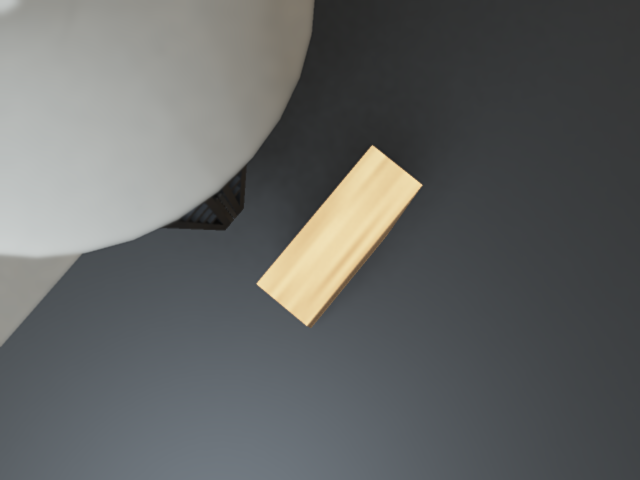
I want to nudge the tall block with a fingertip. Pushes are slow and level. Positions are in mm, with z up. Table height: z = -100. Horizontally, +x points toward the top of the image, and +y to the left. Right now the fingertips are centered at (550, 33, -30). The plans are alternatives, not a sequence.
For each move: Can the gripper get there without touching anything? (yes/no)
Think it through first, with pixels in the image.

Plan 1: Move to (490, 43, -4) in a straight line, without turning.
Path of the gripper's tip: (218, 206) to (169, 381)
Height above the table: 70 mm to 96 mm
Nothing is in the way.
Answer: yes

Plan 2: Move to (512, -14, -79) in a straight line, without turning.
Path of the gripper's tip: (218, 206) to (343, 316)
Height above the table: 70 mm to 21 mm
After 31 mm, a finger hits the tall block at (260, 281).
Answer: no

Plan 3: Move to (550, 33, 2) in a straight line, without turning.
Path of the gripper's tip: (218, 206) to (204, 188)
Height above the table: 70 mm to 102 mm
Nothing is in the way.
Answer: yes
